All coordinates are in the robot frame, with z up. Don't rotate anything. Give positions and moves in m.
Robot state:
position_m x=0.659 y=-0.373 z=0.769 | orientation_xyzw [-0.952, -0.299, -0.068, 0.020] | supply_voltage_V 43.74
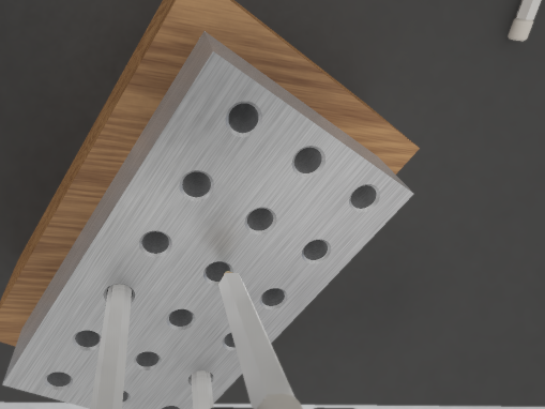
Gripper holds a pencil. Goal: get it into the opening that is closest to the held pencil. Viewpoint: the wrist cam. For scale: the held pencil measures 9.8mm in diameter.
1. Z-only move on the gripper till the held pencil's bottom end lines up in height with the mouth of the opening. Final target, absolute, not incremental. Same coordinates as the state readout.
x=0.659 y=-0.373 z=0.766
